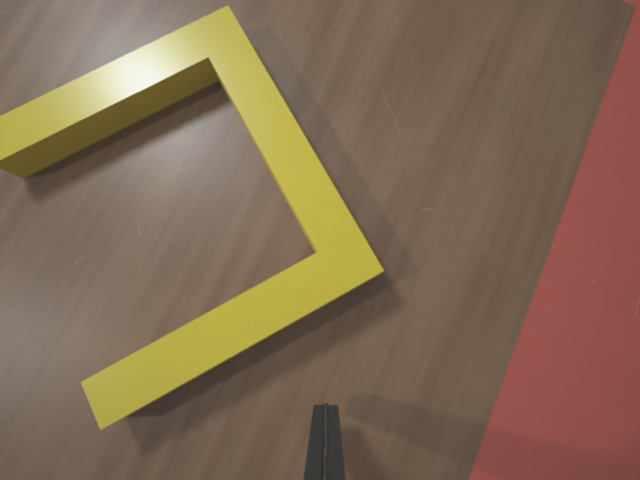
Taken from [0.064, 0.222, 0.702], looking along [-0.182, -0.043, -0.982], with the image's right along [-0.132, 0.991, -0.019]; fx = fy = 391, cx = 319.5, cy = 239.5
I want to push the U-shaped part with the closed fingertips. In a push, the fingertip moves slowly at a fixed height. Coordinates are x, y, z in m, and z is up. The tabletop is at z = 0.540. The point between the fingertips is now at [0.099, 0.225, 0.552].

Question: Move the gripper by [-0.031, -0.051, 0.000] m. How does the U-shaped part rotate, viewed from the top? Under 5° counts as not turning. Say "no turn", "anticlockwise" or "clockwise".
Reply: clockwise

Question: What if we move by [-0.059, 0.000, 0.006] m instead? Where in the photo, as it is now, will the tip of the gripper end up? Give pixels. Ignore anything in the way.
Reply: [346, 249]

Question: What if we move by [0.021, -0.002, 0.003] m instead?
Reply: [310, 479]
